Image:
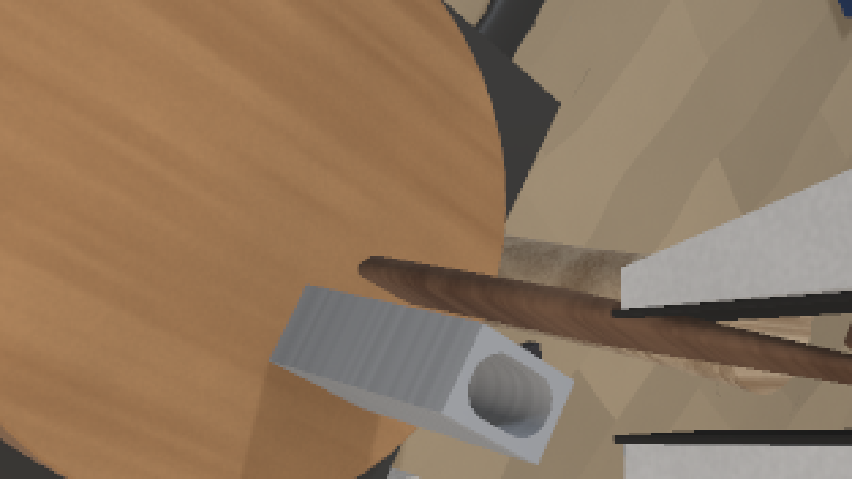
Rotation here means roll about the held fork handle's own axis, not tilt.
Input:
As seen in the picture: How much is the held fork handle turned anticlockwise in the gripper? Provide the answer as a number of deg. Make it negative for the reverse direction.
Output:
-24
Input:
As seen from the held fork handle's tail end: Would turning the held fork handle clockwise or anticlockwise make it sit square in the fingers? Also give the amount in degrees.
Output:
24° anticlockwise
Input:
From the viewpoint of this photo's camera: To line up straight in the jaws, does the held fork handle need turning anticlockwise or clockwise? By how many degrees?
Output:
24° anticlockwise
